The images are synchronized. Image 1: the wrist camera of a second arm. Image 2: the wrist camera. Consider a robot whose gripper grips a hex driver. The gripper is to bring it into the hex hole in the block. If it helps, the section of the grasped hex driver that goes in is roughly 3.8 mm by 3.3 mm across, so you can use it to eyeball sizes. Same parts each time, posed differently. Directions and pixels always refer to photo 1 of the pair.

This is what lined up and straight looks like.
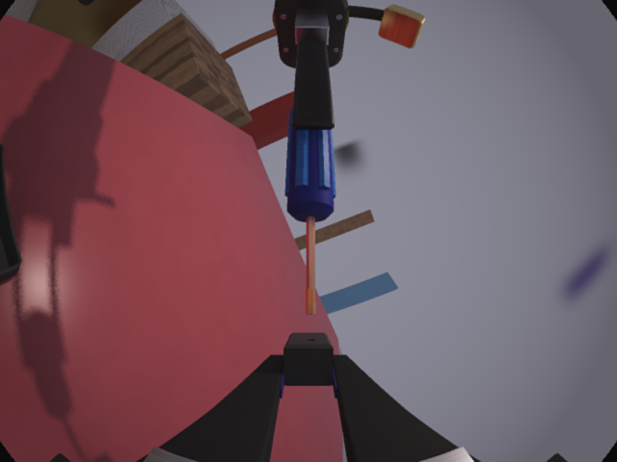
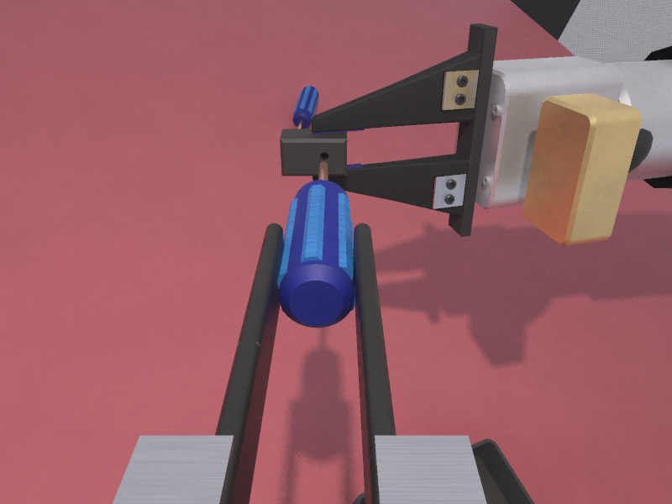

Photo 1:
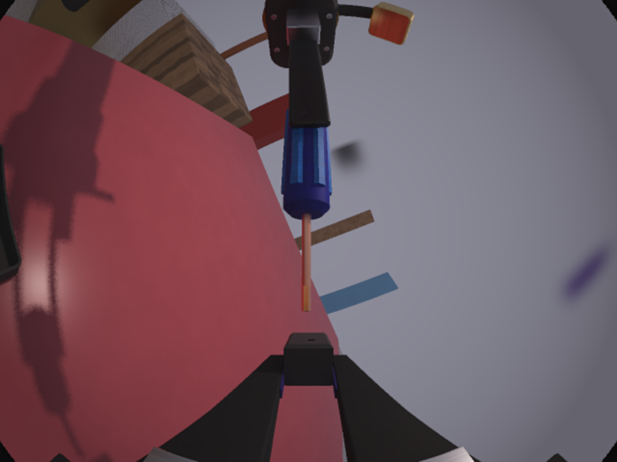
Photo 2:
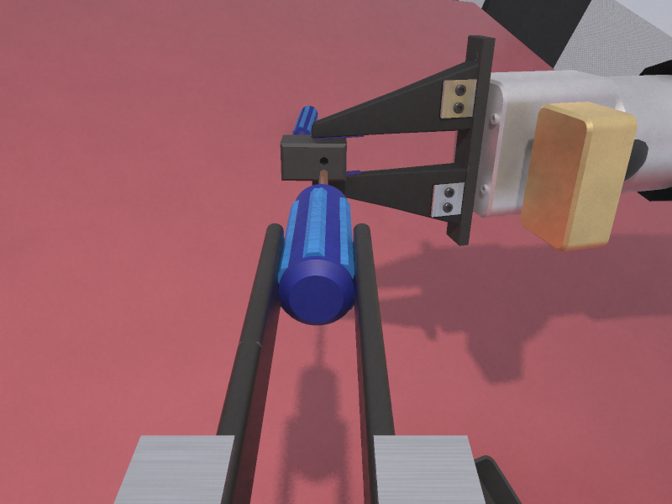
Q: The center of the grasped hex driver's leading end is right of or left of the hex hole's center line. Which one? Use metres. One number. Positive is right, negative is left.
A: -0.0017
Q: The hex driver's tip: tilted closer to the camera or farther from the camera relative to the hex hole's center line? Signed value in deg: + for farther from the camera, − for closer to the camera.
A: 0
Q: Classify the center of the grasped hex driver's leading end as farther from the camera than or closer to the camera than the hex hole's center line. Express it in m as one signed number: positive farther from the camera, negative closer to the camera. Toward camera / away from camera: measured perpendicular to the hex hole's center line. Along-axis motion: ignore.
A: -0.0001
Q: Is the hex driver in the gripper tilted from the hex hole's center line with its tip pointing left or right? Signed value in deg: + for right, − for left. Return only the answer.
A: 0
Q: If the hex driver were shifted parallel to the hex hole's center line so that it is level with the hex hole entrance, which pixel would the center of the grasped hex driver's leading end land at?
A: (306, 339)

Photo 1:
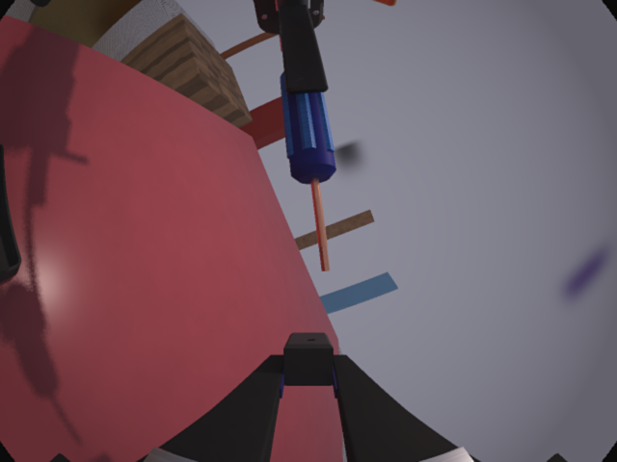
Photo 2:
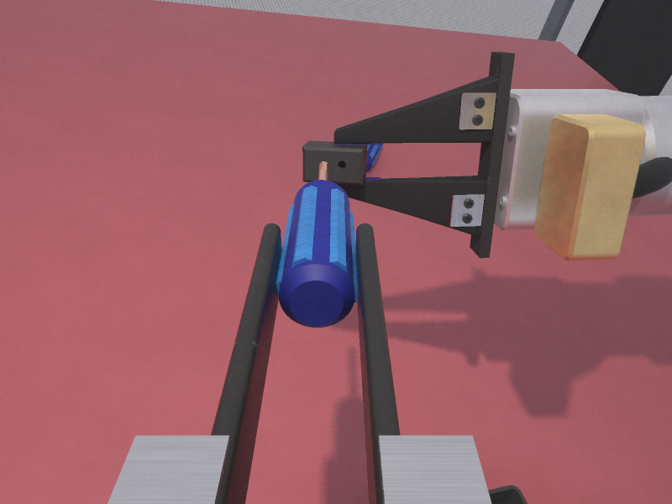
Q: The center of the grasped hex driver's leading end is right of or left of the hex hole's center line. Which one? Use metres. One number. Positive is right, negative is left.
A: +0.0062
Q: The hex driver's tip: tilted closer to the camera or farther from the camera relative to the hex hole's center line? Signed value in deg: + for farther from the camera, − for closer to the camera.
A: +10
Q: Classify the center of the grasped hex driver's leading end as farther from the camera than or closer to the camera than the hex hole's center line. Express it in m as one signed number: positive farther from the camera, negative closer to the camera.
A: +0.0037
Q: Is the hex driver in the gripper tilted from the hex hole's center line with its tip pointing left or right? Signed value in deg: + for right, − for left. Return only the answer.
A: +6
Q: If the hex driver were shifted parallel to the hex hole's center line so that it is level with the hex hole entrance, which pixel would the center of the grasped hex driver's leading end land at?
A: (326, 338)

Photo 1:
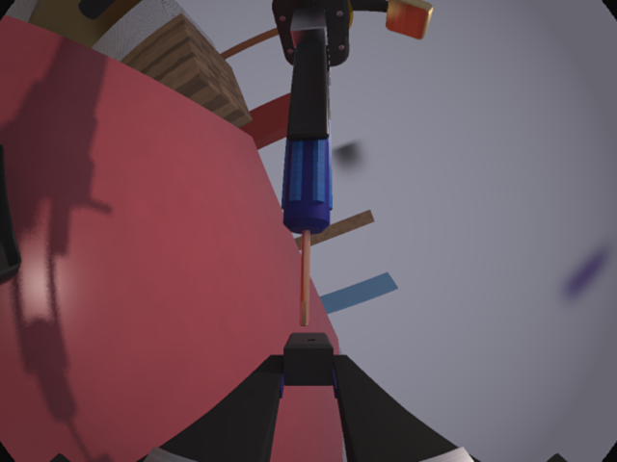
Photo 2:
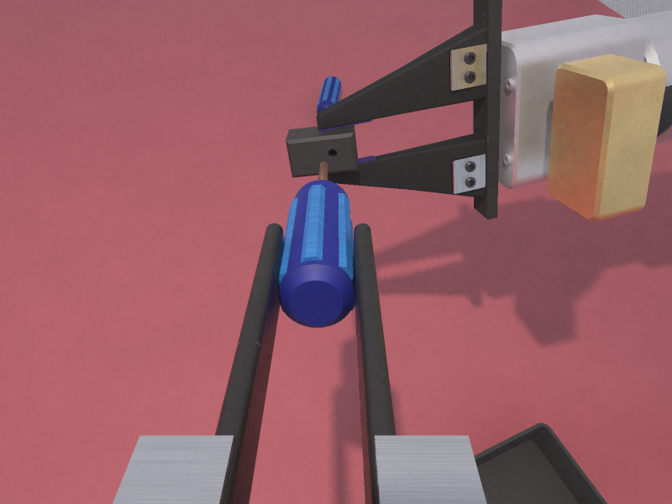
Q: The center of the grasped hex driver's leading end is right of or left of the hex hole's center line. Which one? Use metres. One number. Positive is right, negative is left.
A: -0.0026
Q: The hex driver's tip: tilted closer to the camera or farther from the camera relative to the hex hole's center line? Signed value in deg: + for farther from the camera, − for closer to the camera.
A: +2
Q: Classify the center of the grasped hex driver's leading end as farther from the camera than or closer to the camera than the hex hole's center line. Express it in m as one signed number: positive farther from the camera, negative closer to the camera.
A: +0.0039
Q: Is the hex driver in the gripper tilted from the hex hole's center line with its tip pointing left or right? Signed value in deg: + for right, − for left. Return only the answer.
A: -1
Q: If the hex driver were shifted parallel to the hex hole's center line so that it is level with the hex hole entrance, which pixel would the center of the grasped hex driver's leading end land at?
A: (304, 338)

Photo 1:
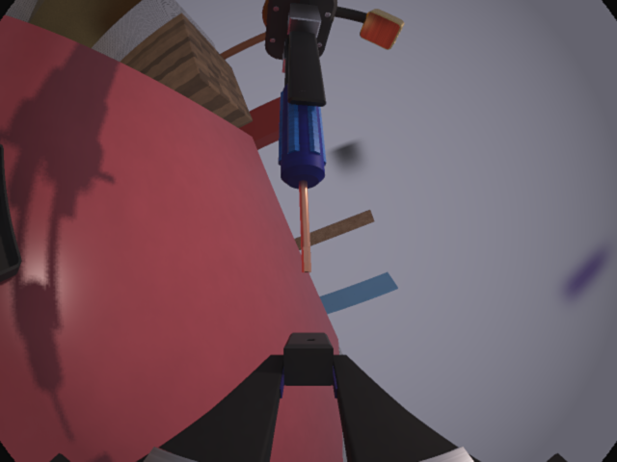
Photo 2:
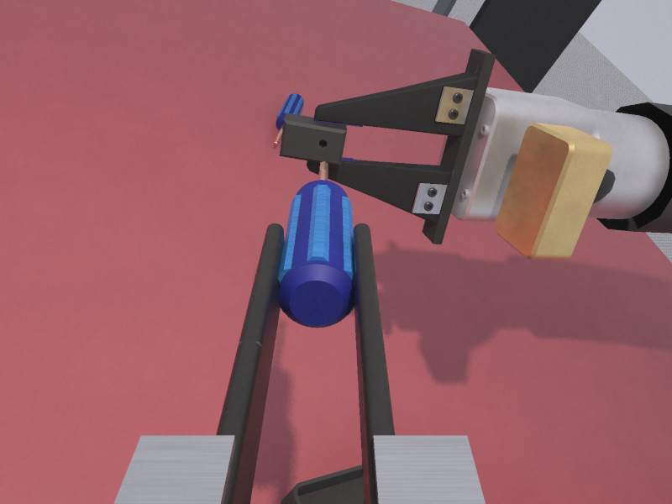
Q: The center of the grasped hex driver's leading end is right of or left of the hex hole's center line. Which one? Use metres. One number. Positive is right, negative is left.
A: -0.0015
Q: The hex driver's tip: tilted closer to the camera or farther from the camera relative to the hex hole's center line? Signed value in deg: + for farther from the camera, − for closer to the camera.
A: 0
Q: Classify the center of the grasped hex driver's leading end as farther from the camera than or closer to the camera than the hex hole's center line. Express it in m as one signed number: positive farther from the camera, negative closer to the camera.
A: -0.0009
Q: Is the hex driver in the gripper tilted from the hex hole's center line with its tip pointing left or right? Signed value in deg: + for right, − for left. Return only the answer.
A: +3
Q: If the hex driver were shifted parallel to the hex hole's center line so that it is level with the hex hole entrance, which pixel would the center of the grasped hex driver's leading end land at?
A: (306, 340)
